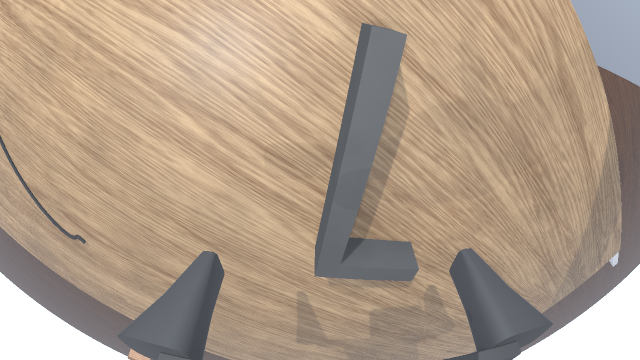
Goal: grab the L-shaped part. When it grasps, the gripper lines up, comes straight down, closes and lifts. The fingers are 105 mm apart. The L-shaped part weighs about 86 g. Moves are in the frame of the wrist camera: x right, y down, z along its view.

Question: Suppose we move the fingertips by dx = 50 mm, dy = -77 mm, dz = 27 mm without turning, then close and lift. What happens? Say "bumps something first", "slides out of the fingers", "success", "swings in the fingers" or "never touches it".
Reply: success
